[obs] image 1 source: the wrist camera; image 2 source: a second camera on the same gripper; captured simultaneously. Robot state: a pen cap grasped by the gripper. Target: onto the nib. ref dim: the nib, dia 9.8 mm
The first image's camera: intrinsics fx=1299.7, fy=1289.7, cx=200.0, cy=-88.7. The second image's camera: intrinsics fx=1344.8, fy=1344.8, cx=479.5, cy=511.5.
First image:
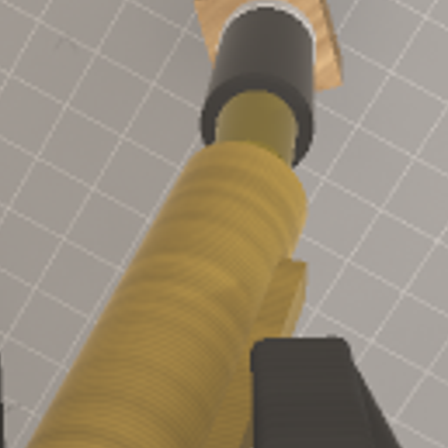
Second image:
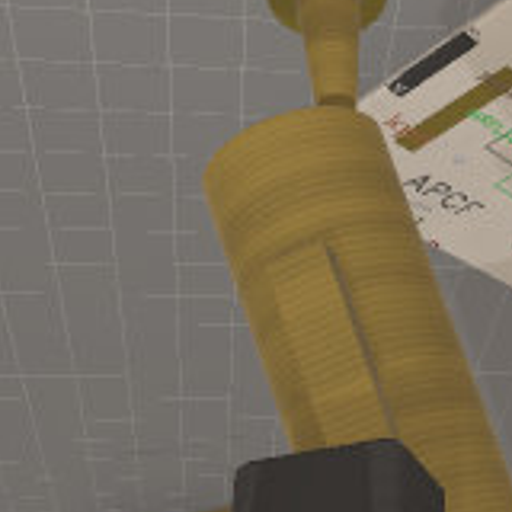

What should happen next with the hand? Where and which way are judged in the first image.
Tilt the pen cap's tail end 10.5 degrees right and 12.2 degrees towards the camera, pivoting on its leading end. Move the pen cap 3.6 mm away from the camera. Then guide it straight on.
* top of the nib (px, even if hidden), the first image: x=244, y=216
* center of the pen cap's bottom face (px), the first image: x=243, y=197
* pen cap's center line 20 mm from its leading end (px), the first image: x=182, y=326
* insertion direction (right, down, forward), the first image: [0.09, -0.20, 0.98]
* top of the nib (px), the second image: x=336, y=107
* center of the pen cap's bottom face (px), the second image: x=292, y=160
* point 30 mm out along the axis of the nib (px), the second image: x=367, y=496
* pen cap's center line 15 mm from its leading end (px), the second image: x=360, y=349
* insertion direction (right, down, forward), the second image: [-0.10, -0.92, 0.37]
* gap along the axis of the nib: 3.4 mm
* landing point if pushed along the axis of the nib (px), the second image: x=289, y=120
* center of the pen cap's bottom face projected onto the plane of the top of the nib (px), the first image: x=245, y=183
